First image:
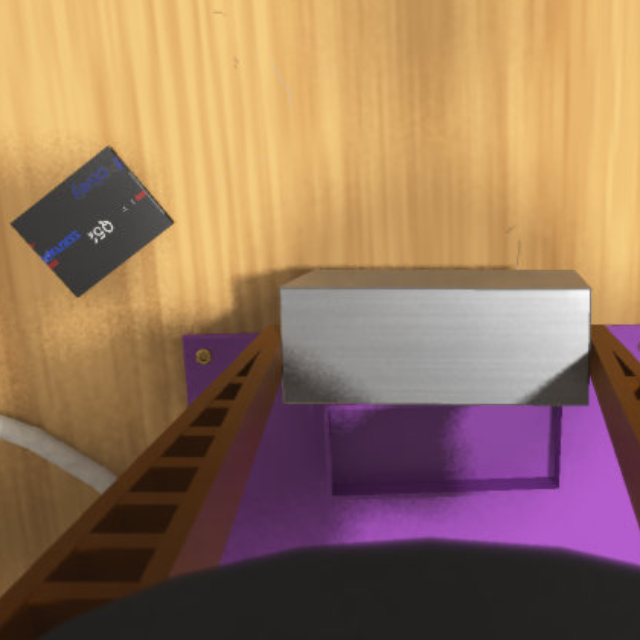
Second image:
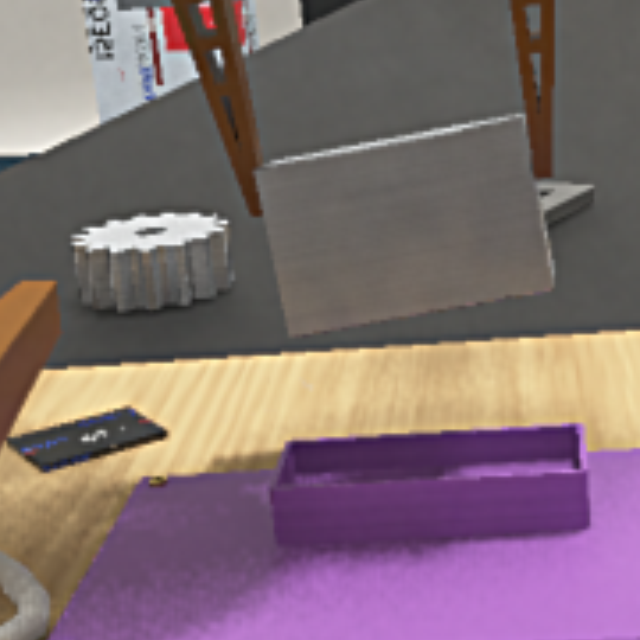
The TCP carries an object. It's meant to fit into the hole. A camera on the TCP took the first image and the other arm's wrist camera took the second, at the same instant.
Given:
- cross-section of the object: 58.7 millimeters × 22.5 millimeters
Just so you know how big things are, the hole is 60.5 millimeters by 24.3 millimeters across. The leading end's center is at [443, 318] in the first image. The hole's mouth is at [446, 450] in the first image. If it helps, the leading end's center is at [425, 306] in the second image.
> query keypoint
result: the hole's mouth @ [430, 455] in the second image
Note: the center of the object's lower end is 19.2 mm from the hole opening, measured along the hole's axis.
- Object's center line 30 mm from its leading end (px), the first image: [436, 340]
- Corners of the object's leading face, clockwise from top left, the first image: [315, 269], [574, 269], [572, 367], [317, 366]
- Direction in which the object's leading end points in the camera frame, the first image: [0.05, -0.17, 0.98]
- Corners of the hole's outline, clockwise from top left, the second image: [291, 441], [578, 425], [581, 469], [274, 486]
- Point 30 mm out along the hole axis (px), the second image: [418, 314]
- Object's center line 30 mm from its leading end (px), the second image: [399, 174]
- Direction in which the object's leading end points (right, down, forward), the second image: [0.19, 0.97, 0.15]
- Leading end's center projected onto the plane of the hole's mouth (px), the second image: [432, 387]
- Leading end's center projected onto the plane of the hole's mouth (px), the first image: [438, 297]
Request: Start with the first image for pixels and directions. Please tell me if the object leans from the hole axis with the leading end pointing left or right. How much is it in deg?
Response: Right, 5 degrees
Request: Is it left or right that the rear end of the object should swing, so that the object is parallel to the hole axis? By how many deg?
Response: Right, 5 degrees
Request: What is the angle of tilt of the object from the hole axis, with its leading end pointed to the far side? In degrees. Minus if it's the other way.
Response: 9
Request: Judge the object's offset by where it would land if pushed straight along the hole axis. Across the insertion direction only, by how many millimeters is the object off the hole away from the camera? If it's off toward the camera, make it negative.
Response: -41.0 mm
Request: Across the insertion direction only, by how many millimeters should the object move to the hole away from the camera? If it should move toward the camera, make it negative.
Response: +41.0 mm
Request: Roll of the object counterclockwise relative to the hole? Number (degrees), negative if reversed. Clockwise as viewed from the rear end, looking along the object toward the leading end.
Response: 0
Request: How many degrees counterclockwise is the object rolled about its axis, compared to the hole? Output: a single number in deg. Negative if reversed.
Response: 0
